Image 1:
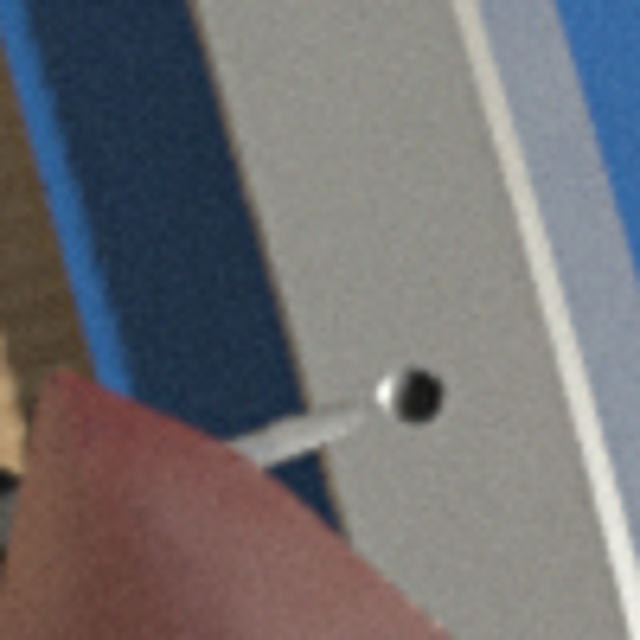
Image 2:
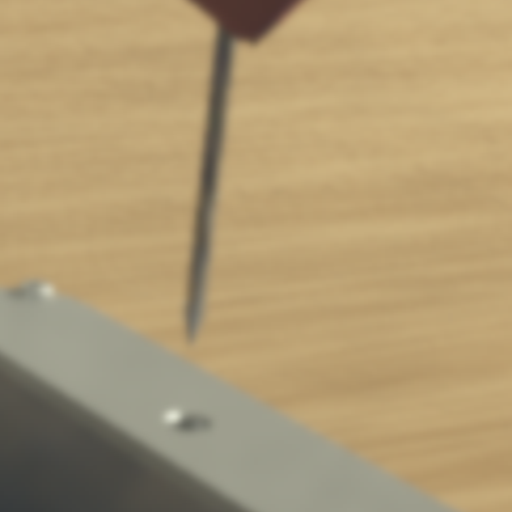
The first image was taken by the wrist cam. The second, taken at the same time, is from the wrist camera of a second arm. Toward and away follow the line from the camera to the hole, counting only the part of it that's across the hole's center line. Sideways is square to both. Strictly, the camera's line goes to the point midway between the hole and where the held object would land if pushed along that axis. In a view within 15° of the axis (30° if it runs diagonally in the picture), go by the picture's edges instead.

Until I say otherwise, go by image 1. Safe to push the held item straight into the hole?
Yes. It's lined up and straight, so slide it straight in.
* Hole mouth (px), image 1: (413, 397)
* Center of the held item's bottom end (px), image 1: (365, 408)
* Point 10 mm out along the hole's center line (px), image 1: (366, 416)
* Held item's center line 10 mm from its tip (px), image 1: (311, 429)
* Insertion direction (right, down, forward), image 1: [0.49, -0.10, 0.87]
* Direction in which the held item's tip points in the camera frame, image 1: [0.49, -0.10, 0.87]
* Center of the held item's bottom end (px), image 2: (190, 345)
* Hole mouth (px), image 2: (187, 422)
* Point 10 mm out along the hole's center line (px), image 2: (197, 334)
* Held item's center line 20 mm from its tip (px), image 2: (211, 162)
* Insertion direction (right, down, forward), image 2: [-0.03, 0.93, 0.37]
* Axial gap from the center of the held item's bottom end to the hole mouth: 9 mm
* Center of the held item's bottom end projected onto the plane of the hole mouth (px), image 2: (182, 421)
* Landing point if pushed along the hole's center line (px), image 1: (407, 392)
